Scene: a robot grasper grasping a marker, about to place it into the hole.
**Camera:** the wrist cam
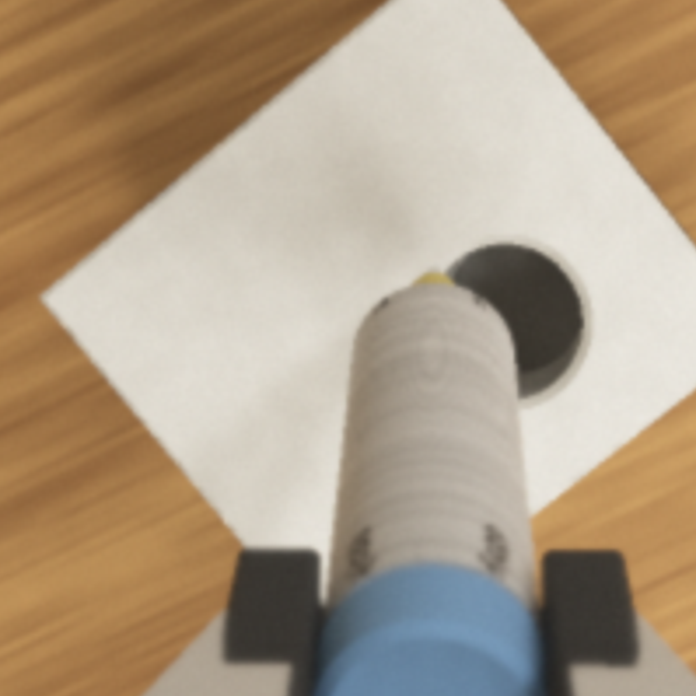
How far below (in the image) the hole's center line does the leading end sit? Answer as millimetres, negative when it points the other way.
-6

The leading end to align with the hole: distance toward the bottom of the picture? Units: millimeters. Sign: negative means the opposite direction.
+6

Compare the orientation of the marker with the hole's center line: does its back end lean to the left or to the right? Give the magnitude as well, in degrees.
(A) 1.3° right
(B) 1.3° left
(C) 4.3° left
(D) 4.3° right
D

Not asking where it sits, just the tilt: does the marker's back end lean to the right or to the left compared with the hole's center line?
Right

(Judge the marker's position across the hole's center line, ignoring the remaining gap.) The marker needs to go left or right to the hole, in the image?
Right

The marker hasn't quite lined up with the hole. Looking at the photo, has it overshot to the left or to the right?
It has overshot to the left.

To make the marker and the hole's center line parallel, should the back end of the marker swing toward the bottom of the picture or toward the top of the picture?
Up

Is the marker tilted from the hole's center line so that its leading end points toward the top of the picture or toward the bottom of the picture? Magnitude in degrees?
Up, 16.2°
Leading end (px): (433, 273)
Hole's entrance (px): (503, 323)
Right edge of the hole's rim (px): (583, 324)
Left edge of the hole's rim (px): (424, 323)
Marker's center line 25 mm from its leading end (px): (432, 347)
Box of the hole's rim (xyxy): [424, 243, 583, 402]
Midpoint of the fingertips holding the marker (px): (431, 599)
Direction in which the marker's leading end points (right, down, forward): [-0.01, -0.43, 0.90]
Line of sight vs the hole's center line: 4.8°
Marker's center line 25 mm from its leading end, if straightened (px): (414, 284)
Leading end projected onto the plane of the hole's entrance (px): (437, 271)
